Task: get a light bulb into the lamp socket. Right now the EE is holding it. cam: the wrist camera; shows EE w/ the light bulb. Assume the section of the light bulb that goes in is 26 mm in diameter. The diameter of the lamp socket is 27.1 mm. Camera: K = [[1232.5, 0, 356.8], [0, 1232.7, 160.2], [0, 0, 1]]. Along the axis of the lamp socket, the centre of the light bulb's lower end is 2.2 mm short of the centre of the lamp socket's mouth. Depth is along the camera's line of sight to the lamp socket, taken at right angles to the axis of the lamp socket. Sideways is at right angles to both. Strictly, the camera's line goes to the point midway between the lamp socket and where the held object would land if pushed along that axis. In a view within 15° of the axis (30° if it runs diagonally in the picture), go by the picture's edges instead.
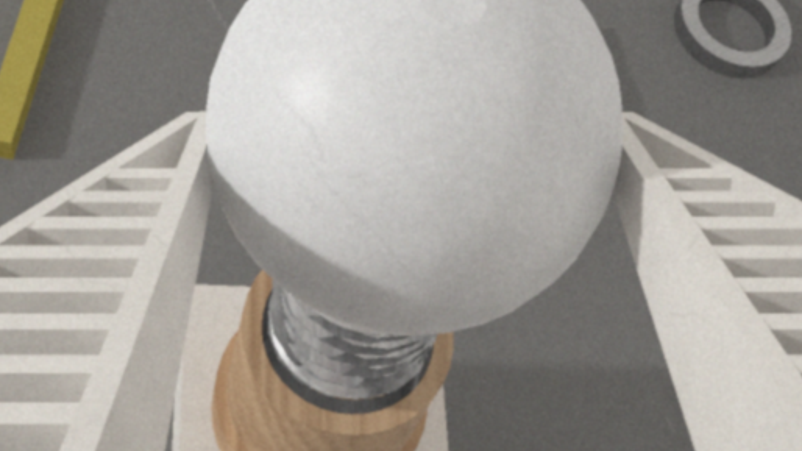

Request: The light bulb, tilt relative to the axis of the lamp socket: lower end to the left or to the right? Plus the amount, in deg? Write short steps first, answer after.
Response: Lower end at [350, 323]
50 mm back along its center line: [405, 152]
If it were straight, that would be at [420, 153]
The difference has a component of 15.2 px to the left
At about 8.44 px/mm, that's 15.2 / 8.44 = 1.8 mm
Its tail end leans asin(1.8 / 50) = 2° that way, so its lower end points to the right
Final answer: right, 2 degrees

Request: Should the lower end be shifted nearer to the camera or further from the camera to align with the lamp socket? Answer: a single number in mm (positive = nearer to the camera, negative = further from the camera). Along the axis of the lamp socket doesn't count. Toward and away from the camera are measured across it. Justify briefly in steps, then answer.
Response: Lower end at [350, 323], lamp socket at [348, 330]
Gap along the axis ≈ 2.2 mm
Pushed straight in, it lands at [348, 329]
Its miss has a component of 0.6 px further from the camera
Scale that way ≈ 5.91 px/mm
Offset = 0.6 / 5.91 = 0.1 mm
Final answer: 0.1
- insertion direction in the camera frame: [-0.17, 0.52, 0.84]
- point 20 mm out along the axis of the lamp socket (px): [372, 273]
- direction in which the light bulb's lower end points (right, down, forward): [-0.13, 0.52, 0.84]
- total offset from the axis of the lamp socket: 0.1 mm
